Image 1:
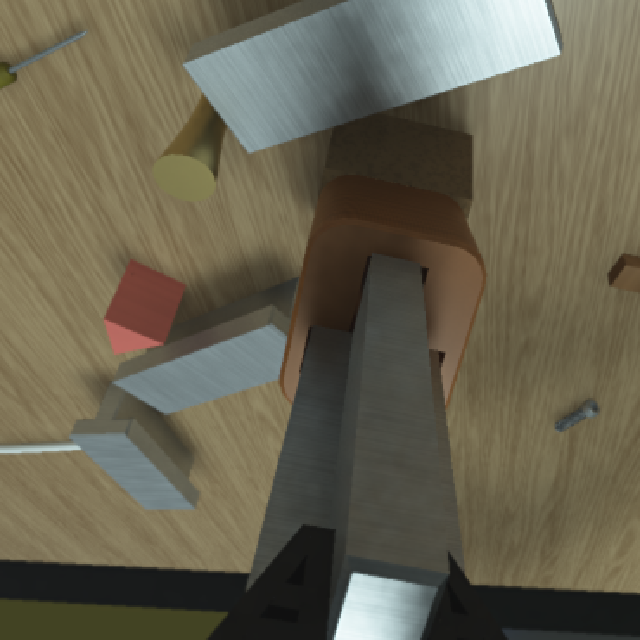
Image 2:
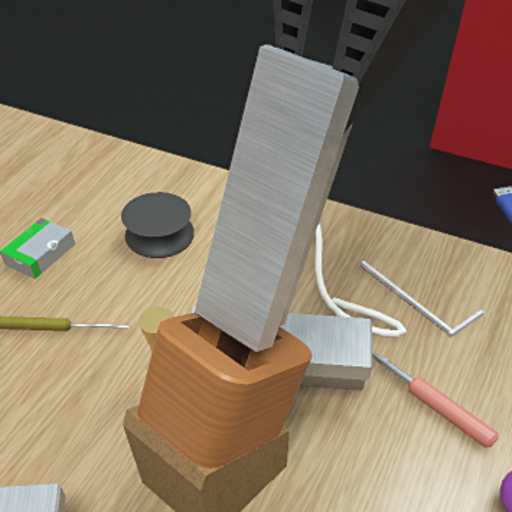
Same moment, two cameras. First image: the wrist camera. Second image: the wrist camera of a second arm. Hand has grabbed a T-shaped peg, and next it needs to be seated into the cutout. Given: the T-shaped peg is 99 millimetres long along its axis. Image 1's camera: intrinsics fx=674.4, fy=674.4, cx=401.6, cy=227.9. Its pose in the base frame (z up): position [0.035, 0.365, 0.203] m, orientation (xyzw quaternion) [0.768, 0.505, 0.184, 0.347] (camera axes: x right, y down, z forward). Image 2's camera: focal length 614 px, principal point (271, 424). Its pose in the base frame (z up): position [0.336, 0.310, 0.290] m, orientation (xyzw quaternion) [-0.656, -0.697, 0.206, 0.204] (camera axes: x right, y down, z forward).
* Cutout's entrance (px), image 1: (381, 325)
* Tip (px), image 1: (381, 315)
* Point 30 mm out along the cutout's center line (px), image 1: (384, 388)
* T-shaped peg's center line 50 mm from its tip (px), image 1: (376, 432)
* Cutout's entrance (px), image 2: (242, 336)
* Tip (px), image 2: (249, 326)
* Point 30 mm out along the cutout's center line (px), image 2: (265, 271)
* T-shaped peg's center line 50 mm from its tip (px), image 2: (285, 209)
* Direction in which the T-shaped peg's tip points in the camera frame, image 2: [-0.29, 0.80, 0.53]
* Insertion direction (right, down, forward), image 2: [-0.32, 0.78, 0.55]
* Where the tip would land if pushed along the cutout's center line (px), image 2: (247, 333)
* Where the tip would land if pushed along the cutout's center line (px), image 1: (381, 309)
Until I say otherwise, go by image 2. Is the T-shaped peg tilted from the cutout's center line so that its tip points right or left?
Right
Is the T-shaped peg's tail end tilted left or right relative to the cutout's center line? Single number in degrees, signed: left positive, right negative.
+1.8
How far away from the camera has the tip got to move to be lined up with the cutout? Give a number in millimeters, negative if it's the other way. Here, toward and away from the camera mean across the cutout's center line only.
-4.6
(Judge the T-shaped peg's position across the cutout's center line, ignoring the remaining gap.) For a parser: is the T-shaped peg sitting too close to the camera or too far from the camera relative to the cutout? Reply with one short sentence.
It is too far from the camera.
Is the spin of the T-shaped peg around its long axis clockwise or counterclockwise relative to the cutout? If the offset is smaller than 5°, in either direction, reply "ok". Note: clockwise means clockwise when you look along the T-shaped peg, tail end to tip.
ok
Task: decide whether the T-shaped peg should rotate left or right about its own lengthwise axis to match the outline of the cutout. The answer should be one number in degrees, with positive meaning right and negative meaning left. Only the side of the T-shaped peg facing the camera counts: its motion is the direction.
0.0
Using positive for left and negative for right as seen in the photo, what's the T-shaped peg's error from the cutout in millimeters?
-1.4 mm
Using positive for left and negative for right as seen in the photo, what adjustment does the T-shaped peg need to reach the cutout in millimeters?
+1.4 mm
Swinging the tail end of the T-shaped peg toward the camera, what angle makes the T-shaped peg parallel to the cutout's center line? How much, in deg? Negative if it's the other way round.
+1.3
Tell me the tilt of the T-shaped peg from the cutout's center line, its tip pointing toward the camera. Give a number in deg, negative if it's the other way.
+1.3
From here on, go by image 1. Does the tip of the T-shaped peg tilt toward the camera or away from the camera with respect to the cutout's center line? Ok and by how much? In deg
Away, 0.7°
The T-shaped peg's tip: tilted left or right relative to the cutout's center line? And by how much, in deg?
Right, 2.1°
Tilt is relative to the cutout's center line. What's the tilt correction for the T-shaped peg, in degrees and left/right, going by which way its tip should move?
2.1° left
